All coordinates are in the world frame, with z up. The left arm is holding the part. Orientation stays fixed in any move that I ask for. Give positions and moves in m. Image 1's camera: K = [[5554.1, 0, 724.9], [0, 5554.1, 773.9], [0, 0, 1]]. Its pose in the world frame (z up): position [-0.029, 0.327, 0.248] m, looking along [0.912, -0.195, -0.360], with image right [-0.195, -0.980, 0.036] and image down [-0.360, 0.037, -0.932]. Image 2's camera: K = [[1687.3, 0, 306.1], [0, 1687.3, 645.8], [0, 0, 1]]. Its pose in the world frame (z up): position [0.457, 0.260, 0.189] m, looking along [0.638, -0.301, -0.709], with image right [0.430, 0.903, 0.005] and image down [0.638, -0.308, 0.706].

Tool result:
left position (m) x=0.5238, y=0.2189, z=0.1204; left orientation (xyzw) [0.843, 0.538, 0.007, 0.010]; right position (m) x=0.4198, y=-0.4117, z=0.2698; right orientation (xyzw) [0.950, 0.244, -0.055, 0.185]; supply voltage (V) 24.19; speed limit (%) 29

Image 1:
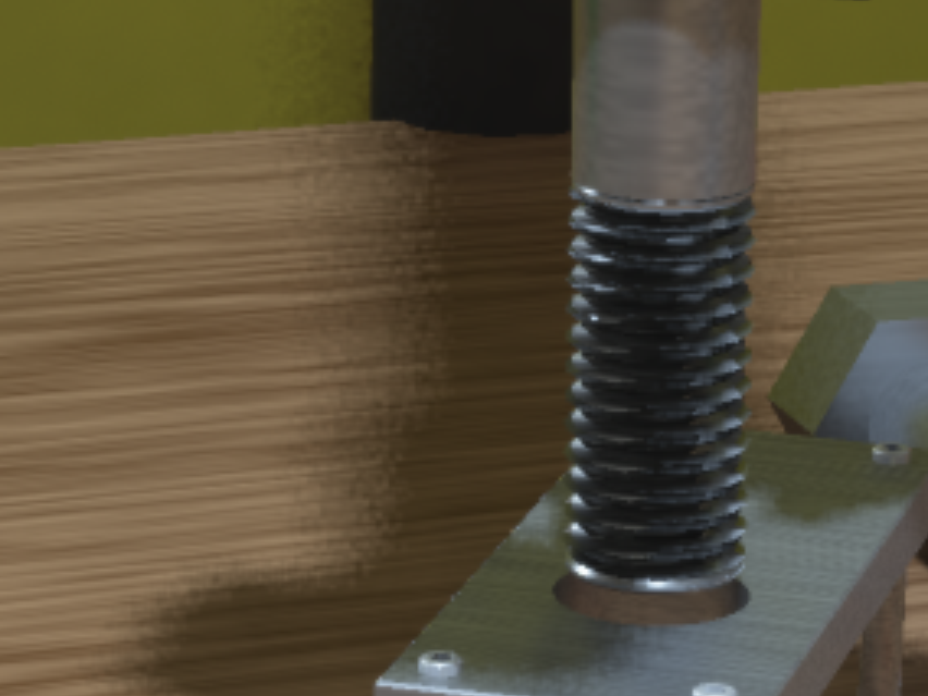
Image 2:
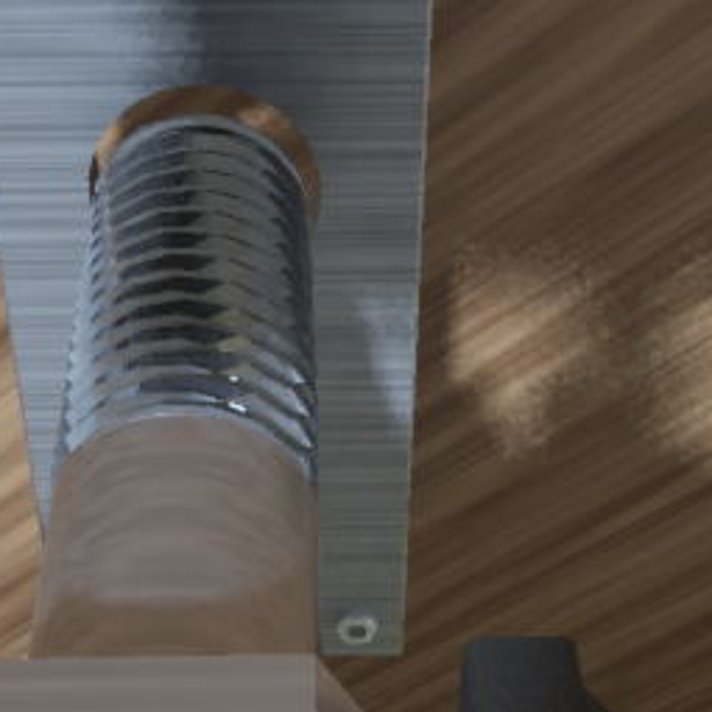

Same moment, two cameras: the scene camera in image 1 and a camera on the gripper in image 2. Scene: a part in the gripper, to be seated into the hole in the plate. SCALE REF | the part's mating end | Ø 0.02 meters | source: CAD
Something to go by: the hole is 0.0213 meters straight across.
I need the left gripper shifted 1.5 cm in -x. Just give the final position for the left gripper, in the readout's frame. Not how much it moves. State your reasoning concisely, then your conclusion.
Now at x=0.5238, y=0.2189, z=0.1204
Move by x=-0.0150, y=0.0000, z=0.0000
x: 0.5238 - 0.0150 = 0.5088
y: 0.2189 + 0.0000 = 0.2189
z: 0.1204 + 0.0000 = 0.1204
So: x=0.5088, y=0.2189, z=0.1204
